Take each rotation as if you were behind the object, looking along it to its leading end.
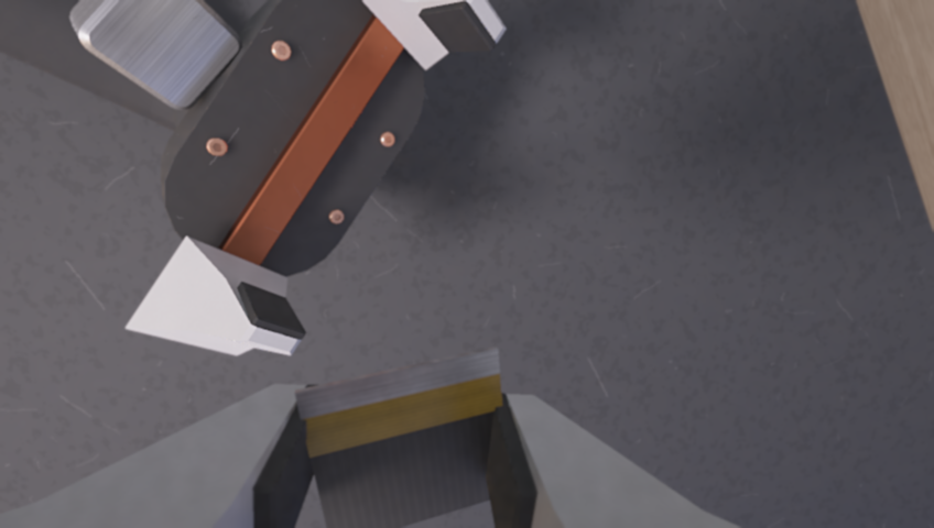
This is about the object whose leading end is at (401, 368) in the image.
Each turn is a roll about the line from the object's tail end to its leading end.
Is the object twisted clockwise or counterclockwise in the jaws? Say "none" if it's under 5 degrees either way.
clockwise
